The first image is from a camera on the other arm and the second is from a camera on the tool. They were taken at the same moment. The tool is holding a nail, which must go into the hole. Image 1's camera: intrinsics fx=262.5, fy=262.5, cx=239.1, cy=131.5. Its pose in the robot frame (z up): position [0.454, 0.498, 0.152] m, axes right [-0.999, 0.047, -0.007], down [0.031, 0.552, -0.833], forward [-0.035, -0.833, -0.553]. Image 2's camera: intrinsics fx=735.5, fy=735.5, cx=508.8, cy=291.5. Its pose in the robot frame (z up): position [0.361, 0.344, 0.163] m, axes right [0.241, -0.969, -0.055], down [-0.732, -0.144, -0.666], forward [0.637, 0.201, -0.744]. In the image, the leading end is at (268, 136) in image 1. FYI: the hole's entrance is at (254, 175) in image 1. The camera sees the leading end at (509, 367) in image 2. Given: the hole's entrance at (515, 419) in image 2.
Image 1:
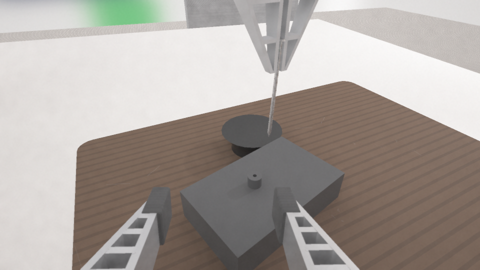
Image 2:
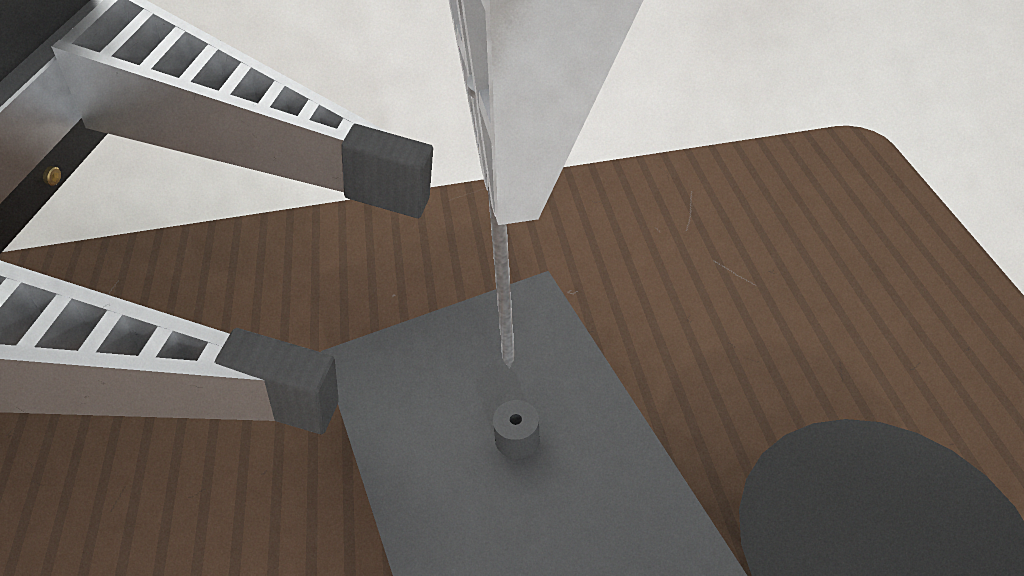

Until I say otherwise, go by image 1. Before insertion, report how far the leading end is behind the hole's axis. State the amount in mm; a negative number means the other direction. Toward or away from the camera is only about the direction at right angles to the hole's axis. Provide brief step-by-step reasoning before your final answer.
Image 1: leading end at (268, 136), hole at (254, 175)
Image 2: leading end at (509, 367), hole at (515, 419)
Let g be the gap along the axis, d the offset away from image 1's camera, and s the offset to the right in image 1
s ≈ 7.5 mm
In image 1 it looks 23.7 mm out along the axis: 0.73 g + 0.68 d - 0.02 s = 23.7
In image 2 it looks -0.3 mm across the axis (right is positive): 0.89 d - 0.45 s = -0.3
Solving: g = 29.5 mm, d = 3.5 mm
Answer: 3.5
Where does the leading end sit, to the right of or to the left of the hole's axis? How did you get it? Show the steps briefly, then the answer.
Leading end at (268, 136), hole at (254, 175)
Gap along the axis ≈ 29.5 mm
Pushed straight in, it lands at (266, 172)
Its miss has a component of 11.4 px to the right
Scale that way ≈ 1.51 px/mm
Offset = 11.4 / 1.51 = 7.5 mm
Answer: right
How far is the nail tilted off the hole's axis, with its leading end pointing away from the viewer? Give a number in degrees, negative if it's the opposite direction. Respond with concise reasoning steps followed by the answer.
If it were straight, the nail would be seen about 56° from end-on
It's seen about 58° from end-on
Its tail end leans 58 - 56 = 2° away from the viewer, so its leading end points toward the viewer
Answer: -2
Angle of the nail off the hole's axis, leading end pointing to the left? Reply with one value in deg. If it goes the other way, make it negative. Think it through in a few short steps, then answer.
Leading end at (268, 136)
50 mm back along its center line: (279, 53)
If it were straight, that would be at (274, 54)
The difference has a component of 5.1 px to the right
At about 2.0 px/mm, that's 5.1 / 2.0 = 2.6 mm
Its tail end leans asin(2.6 / 50) = 3° that way, so its leading end points to the left
Answer: 3
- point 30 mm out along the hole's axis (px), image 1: (256, 138)
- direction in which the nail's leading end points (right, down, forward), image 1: [-0.05, 0.85, 0.52]
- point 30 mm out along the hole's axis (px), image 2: (507, 328)
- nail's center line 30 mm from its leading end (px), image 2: (500, 250)
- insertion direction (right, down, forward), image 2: [0.06, 0.67, 0.74]
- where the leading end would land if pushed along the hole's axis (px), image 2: (517, 455)
